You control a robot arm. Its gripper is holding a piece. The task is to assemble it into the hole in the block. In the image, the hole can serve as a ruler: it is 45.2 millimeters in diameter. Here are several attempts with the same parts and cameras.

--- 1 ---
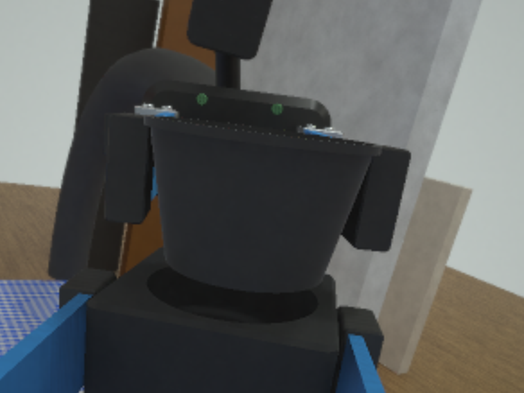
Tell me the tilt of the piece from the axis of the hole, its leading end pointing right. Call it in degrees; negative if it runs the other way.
0

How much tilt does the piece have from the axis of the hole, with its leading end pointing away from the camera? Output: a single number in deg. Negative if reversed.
0
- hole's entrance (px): (232, 288)
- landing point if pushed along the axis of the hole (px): (240, 291)
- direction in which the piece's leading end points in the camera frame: [-0.12, 0.95, 0.30]

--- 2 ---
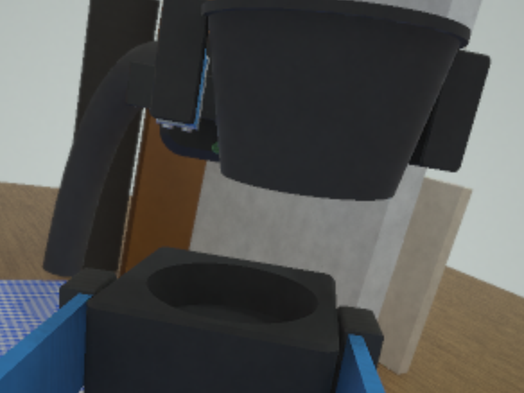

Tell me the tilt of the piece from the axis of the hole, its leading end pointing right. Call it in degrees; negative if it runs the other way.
0

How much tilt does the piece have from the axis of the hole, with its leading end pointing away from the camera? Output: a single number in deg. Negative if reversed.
2
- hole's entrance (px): (232, 288)
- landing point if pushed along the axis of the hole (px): (285, 302)
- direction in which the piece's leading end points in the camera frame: [-0.11, 0.94, 0.33]

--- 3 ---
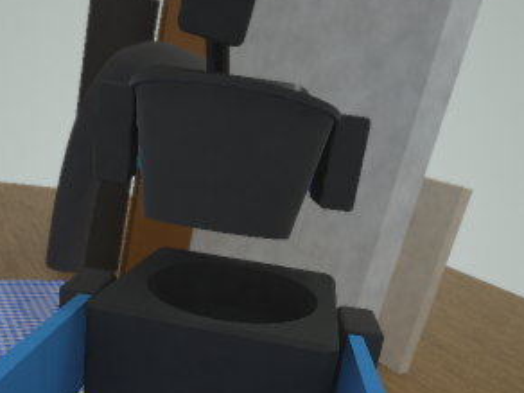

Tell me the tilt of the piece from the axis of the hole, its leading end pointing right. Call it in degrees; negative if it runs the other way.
-2

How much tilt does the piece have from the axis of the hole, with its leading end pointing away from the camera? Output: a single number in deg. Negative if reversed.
-9
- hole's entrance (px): (232, 288)
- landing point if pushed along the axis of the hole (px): (210, 272)
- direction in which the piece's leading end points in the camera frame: [-0.16, 0.98, 0.15]

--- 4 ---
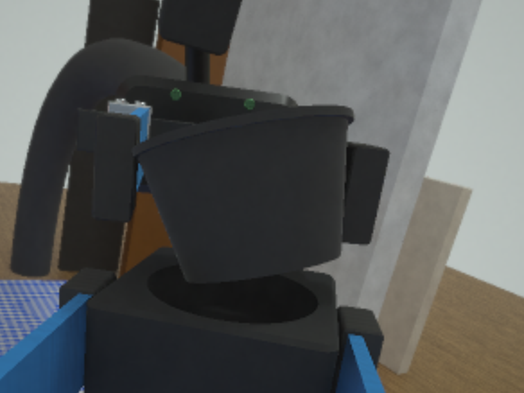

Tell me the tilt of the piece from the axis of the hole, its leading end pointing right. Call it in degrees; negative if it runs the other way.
17

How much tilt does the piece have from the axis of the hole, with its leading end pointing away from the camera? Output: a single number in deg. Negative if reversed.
-10
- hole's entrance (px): (232, 288)
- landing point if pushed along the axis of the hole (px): (258, 291)
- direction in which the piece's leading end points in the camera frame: [0.17, 0.98, 0.12]
